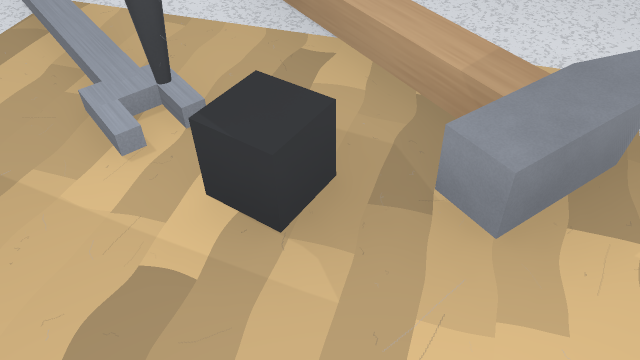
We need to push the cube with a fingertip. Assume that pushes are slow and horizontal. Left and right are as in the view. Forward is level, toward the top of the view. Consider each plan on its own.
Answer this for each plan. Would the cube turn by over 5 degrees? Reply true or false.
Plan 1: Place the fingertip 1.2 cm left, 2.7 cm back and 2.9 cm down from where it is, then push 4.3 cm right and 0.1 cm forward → true
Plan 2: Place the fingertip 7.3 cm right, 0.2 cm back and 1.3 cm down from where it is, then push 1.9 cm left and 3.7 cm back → true
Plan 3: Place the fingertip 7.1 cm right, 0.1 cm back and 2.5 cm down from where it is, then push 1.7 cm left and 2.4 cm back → true
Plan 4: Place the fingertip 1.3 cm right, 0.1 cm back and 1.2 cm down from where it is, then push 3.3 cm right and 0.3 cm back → true
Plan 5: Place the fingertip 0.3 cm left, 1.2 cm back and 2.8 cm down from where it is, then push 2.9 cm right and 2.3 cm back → true
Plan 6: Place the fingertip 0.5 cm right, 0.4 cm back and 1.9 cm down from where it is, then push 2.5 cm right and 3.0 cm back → true
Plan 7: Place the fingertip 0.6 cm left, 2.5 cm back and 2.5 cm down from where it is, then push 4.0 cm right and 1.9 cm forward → true
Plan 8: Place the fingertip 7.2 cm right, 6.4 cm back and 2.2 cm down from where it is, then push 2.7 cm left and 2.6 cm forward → true
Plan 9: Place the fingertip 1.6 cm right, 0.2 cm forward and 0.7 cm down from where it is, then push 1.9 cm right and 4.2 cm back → true
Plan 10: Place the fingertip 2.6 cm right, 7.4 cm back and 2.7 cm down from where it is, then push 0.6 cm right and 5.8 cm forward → true
